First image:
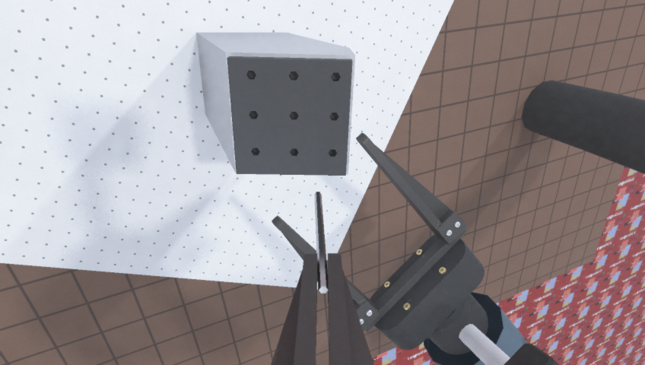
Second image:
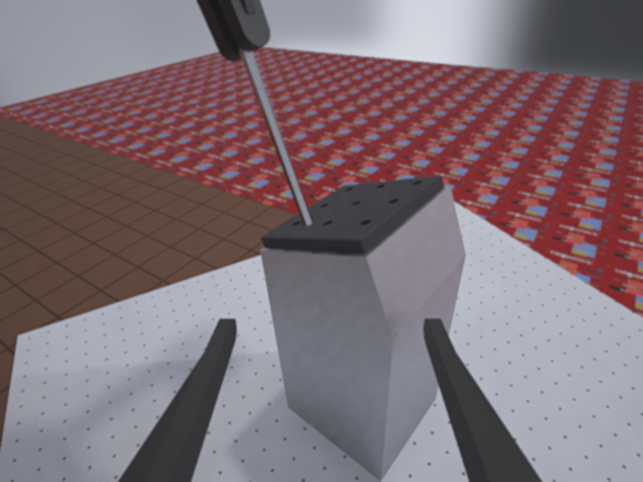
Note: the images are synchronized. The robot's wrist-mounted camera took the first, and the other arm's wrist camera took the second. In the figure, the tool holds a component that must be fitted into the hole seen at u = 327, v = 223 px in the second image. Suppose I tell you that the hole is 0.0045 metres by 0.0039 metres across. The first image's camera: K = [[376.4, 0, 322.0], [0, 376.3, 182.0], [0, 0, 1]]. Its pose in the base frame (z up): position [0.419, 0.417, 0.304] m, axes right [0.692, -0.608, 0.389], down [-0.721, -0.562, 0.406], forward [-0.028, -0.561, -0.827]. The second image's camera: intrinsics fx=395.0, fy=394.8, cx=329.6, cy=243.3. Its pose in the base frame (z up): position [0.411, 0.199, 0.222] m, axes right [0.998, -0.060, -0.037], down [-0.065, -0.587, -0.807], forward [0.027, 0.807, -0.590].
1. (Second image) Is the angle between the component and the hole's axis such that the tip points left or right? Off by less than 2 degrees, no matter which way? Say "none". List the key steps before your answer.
Tip at (308, 224)
50 mm back along its center line: (251, 67)
If it were straight, that would be at (249, 68)
The difference has a component of 2.3 px right
At about 3.48 px/mm, that's 2.3 / 3.48 = 0.7 mm
Its back end leans asin(0.7 / 50) = 1° that way, so its tip points left
So: none
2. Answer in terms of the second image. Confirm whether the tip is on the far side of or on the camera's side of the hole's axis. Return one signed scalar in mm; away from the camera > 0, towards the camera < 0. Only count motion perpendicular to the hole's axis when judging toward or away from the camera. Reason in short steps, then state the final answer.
The second image: tip at (308, 224), hole at (327, 223)
The first image: tip at (317, 194), hole at (294, 152)
Let g be the gap along the axis, d the offset away from the second image's camera, and s the offset to the right in the second image
s ≈ -6.6 mm
In the second image it looks 1.9 mm out along the axis: 0.95 g + 0.3 d + 0.01 s = 1.9
In the first image it looks 14.5 mm across the axis (right is positive): -0.85 d + 0.53 s = 14.5
Solving: g = 8.8 mm, d = -21.2 mm
So: -21.2
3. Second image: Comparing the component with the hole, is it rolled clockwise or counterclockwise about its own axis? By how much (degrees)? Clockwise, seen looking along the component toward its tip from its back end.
Can't tell exactly from this view: probably between 23 degrees clockwise and 10 degrees counterclockwise. I'd look again from closer, or from another side.
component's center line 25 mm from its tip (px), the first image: (319, 220)
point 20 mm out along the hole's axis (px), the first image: (292, 168)
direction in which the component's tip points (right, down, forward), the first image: [-0.04, -0.43, 0.90]
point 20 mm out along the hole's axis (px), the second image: (310, 174)
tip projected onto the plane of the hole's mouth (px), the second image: (317, 247)
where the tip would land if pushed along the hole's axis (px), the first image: (317, 186)
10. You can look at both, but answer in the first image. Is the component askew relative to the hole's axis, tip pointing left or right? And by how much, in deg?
1 degree left
